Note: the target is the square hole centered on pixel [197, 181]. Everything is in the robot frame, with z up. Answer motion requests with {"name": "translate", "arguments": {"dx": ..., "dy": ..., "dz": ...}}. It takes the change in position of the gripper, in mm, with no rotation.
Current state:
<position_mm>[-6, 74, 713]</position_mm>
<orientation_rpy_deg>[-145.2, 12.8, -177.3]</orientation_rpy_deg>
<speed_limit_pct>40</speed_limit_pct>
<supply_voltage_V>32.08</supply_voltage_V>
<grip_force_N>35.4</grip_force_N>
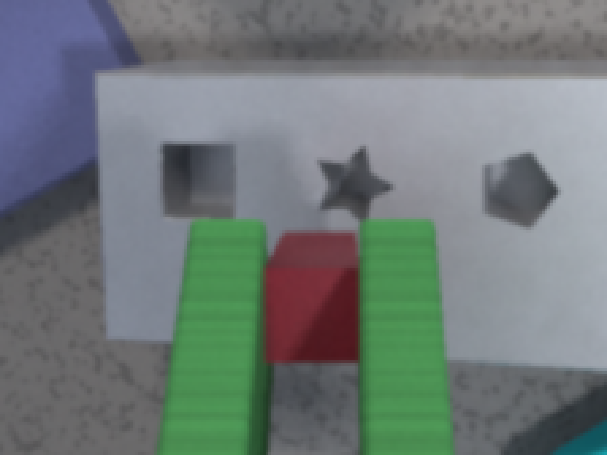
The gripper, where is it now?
[-6, 74, 713]
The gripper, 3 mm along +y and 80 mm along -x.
{"name": "translate", "arguments": {"dx": -80, "dy": 3, "dz": 0}}
